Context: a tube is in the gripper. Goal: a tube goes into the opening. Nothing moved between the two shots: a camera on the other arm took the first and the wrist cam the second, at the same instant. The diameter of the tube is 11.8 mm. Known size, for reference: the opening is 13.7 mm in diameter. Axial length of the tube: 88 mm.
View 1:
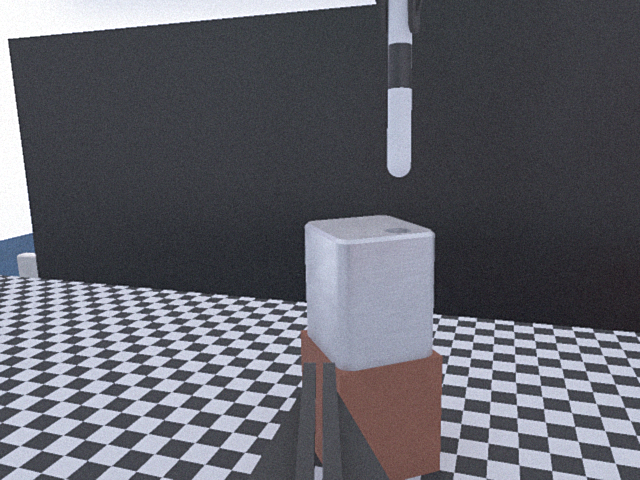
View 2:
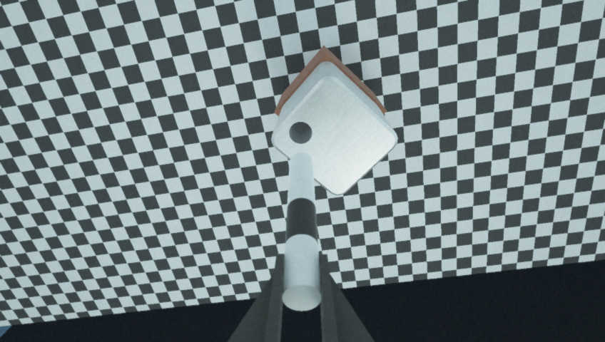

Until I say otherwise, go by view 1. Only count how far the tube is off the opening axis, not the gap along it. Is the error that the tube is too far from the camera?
Yes
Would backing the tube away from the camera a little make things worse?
Yes
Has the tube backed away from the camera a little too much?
Yes
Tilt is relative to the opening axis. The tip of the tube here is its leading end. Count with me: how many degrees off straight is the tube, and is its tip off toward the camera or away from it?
7 degrees, toward the camera.
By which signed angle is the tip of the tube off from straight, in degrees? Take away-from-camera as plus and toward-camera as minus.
-7°
